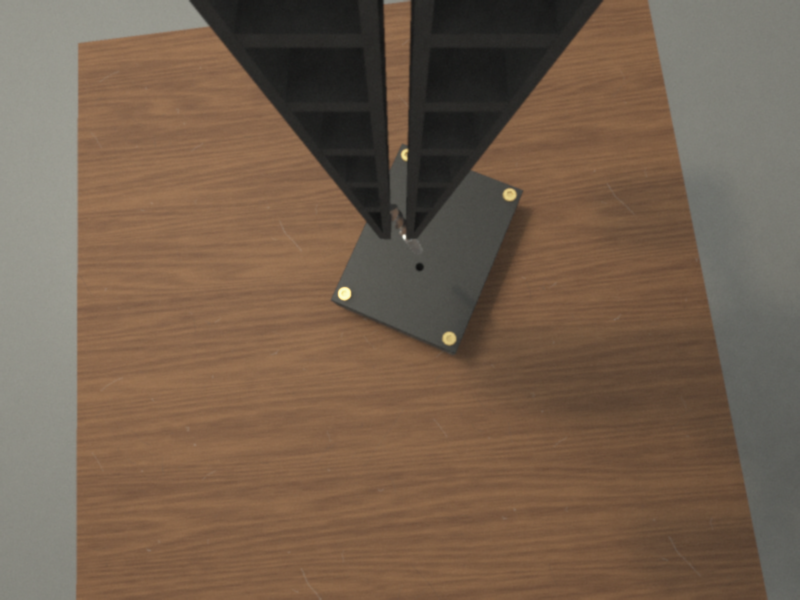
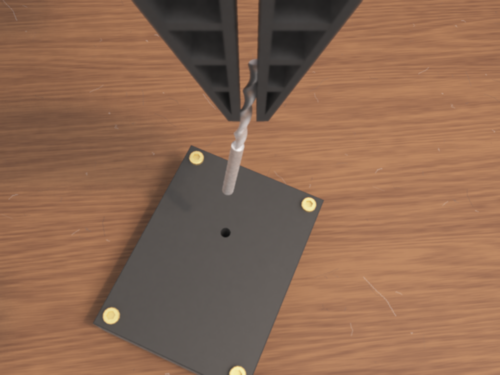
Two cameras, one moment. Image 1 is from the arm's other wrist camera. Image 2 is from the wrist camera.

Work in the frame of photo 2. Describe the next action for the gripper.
Tilt the grasped bit's rear end 6 deg left and 5 deg towards the camera, pivoting on its lower end. Move the grasped bit 0.6 mm left and 2.1 mm towards the camera. Then slide it straight in.
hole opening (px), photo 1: [419, 266]
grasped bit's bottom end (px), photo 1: [417, 250]
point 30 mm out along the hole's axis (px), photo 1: [419, 251]
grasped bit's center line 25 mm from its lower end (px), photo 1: [409, 238]
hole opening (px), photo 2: [225, 232]
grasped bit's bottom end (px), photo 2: [227, 190]
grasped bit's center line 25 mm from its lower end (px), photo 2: [236, 153]
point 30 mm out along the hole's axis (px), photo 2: [225, 207]
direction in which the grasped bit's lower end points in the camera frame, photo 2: [-0.14, 0.47, 0.87]
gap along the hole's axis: 40.9 mm
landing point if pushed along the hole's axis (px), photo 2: [226, 228]
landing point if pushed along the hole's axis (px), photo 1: [418, 271]
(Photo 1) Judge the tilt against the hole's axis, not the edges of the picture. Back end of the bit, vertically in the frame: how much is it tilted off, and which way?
5°, down
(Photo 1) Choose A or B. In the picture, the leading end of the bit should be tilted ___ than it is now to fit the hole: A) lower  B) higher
A
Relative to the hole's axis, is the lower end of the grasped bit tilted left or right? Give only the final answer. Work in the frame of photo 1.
right
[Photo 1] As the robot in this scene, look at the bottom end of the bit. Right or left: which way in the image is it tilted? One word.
right
